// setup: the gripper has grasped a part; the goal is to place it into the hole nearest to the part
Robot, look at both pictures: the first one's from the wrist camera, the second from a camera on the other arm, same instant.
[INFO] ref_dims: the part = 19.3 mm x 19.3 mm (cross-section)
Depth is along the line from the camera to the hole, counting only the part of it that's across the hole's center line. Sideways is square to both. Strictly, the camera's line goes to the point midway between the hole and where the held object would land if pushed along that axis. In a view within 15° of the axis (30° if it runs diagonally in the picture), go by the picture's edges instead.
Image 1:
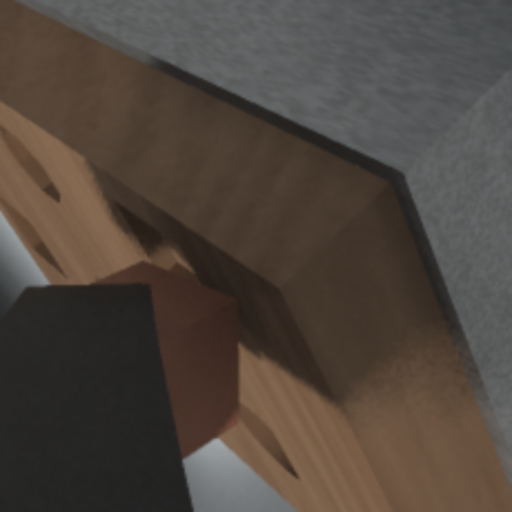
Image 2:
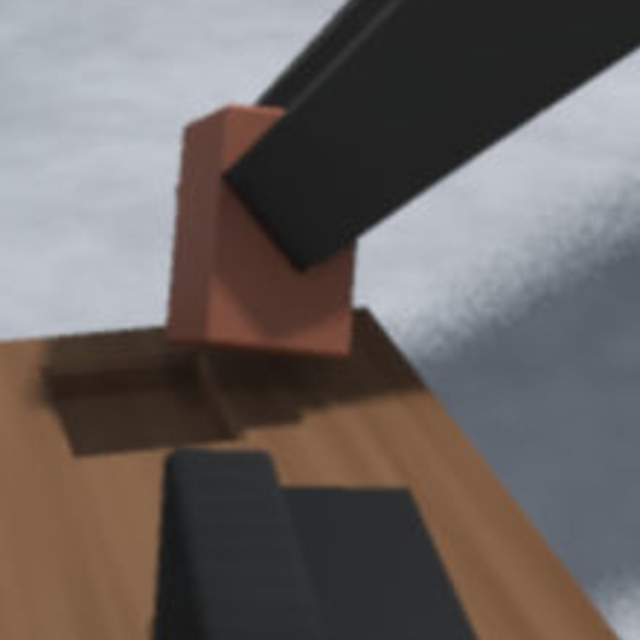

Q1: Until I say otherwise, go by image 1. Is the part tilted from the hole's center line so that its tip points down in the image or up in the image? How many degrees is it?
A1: 12 deg down
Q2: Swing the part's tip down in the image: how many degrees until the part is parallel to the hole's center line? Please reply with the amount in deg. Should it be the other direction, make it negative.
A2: -12
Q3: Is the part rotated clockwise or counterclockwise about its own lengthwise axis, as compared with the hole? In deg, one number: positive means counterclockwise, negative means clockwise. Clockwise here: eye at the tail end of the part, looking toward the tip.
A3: 1
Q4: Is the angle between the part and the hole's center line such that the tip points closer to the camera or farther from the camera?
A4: farther
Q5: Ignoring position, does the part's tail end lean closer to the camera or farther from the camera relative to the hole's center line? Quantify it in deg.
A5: 29 deg closer
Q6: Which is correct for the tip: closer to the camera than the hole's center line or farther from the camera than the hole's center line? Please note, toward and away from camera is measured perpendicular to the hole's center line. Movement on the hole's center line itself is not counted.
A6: closer
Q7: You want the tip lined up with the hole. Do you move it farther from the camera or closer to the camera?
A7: farther
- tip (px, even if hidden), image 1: (192,337)
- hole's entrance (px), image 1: (165,266)
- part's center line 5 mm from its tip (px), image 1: (168,350)
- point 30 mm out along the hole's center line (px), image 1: (20,396)
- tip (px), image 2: (252,350)
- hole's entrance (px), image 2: (138,401)
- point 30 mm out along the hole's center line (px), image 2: (139,199)
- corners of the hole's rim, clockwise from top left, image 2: (46,369), (196,355), (238,436), (73,453)
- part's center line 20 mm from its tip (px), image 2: (265,203)
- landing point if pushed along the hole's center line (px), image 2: (251,390)
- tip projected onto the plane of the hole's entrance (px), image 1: (223,309)
